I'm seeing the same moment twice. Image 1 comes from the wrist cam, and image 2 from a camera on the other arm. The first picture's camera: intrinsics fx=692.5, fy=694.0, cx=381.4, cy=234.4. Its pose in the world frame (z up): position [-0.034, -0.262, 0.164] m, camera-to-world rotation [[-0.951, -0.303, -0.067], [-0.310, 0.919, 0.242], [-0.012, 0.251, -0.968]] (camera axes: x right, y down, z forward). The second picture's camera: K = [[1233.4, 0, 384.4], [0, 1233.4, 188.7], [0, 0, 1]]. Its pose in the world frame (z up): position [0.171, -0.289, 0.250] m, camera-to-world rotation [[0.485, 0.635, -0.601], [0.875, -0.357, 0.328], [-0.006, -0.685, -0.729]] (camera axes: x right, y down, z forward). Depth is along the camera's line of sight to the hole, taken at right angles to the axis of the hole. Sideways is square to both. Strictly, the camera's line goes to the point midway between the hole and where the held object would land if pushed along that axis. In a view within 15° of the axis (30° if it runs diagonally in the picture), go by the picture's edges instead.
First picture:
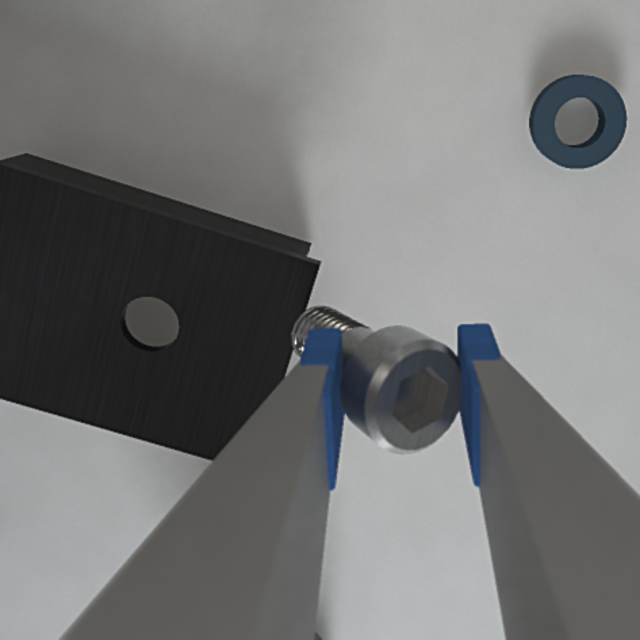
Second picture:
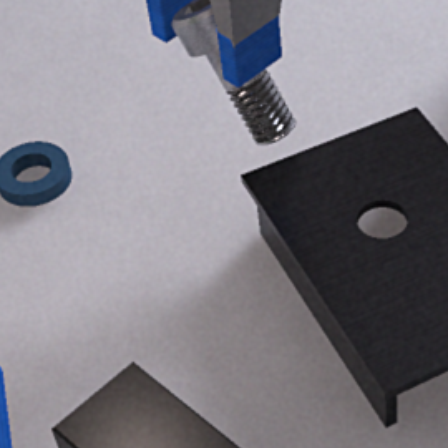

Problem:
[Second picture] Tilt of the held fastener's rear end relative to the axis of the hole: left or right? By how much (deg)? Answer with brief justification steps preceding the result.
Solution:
Tip at (276, 133)
30 mm back along its center line: (218, 30)
If it were straight, that would be at (267, 40)
The difference has a component of 50.6 px left
At about 4.25 px/mm, that's 50.6 / 4.25 = 11.9 mm
Its rear end leans asin(11.9 / 30) = 23° that way, so its tip points right
So: 23° left

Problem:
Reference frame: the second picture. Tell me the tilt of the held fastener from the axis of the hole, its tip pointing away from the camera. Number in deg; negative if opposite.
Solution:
-21

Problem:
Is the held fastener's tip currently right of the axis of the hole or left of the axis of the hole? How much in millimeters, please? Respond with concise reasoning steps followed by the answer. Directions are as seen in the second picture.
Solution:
Tip at (276, 133), hole at (382, 218)
Gap along the axis ≈ 5.6 mm
Pushed straight in, it lands at (277, 149)
Its miss has a component of 100.3 px left
Scale that way ≈ 4.06 px/mm
Offset = 100.3 / 4.06 = 24.7 mm
So: 24.7 mm left

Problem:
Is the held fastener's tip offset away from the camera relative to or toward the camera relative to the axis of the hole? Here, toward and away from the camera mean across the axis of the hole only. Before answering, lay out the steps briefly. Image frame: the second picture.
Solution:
The second picture: tip at (276, 133), hole at (382, 218)
The first picture: tip at (317, 333), hole at (149, 324)
Let g be the gap along the axis, d the offset away from the second picture's camera, and s the offset to the right in the second picture
s ≈ -24.7 mm
In the second picture it looks 21.7 mm out along the axis: 0.67 g + 0.74 d + 0.05 s = 21.7
In the first picture it looks 25.9 mm across the axis (right is positive): 1.0 d = 25.9
Solving: g = 5.6 mm, d = 25.9 mm
So: Away
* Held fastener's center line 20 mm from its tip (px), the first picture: (365, 364)
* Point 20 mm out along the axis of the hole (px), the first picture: (112, 366)
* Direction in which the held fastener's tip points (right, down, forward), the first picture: [-0.50, -0.15, 0.85]
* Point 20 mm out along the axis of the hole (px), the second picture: (381, 160)
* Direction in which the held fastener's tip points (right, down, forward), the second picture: [0.42, 0.81, 0.41]
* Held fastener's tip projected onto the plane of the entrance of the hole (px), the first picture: (320, 322)
